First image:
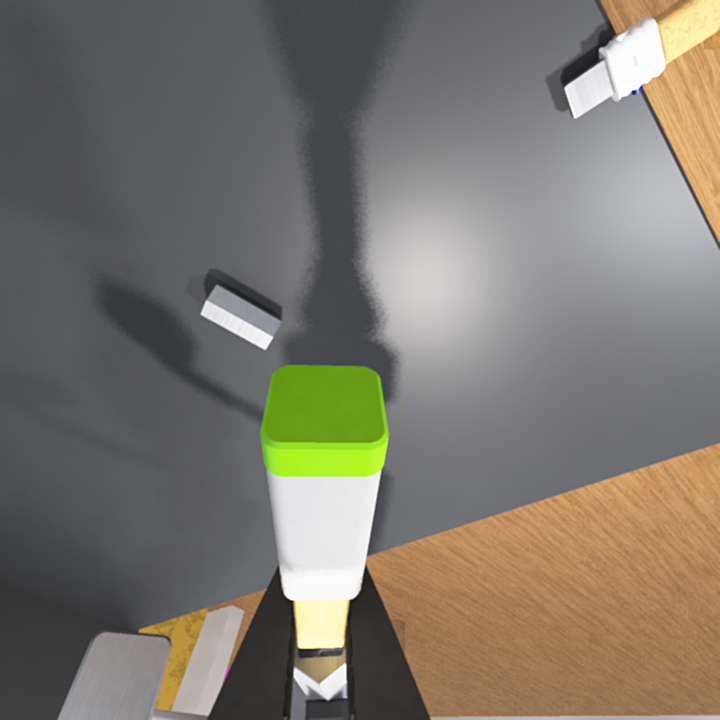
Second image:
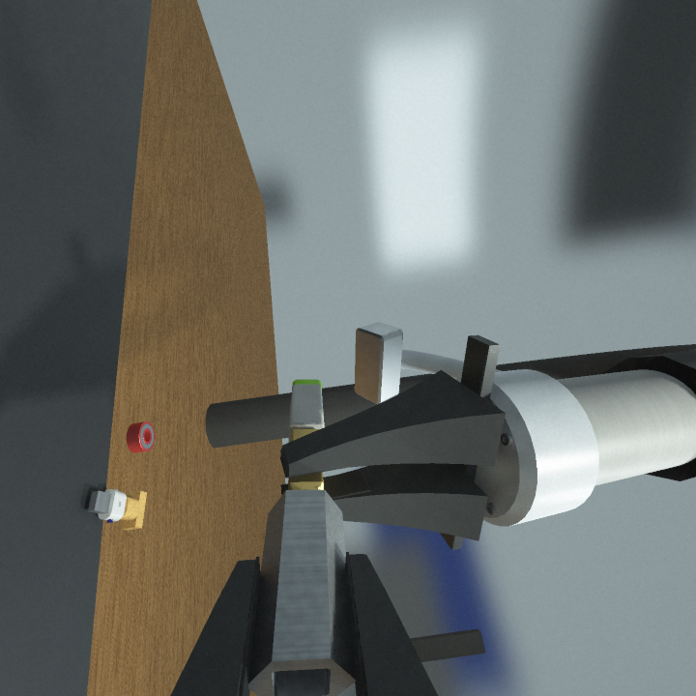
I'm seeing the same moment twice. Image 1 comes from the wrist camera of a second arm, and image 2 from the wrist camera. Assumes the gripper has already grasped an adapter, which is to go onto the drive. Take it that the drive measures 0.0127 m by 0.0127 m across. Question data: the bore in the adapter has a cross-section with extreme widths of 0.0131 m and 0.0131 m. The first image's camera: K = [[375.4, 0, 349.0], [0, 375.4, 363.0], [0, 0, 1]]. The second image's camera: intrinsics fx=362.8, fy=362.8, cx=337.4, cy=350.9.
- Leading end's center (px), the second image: (305, 512)
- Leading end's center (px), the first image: (321, 630)
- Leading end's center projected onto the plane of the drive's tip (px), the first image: (321, 623)
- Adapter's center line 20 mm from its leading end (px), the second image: (304, 569)
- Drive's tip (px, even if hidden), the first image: (321, 623)
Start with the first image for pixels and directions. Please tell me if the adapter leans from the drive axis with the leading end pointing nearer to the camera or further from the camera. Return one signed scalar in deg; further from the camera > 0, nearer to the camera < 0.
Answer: -1
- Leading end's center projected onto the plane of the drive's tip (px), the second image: (305, 500)
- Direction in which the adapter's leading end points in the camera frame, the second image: [-0.06, -0.45, 0.89]
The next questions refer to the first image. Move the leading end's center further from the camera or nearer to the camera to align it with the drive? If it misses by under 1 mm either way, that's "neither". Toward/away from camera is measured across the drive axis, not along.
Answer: neither
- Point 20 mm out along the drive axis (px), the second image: (305, 546)
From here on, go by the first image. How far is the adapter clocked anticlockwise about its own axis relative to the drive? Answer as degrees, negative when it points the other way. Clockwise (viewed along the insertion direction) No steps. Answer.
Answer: 0
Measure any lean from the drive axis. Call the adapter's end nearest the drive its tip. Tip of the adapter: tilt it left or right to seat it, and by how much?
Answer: Right by 8°
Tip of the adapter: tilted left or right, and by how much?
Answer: Left by 8°
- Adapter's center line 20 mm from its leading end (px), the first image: (328, 650)
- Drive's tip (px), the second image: (305, 500)
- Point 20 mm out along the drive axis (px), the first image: (320, 645)
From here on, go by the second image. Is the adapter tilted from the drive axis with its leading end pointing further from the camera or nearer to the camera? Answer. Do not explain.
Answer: Nearer
